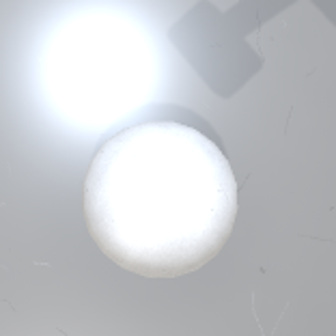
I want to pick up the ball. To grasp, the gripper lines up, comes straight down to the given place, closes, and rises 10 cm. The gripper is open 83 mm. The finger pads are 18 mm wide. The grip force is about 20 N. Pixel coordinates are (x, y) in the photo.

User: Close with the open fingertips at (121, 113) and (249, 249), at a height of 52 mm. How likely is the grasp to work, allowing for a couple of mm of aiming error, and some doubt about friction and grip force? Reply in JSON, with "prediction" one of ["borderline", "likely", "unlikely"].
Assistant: {"prediction": "borderline"}
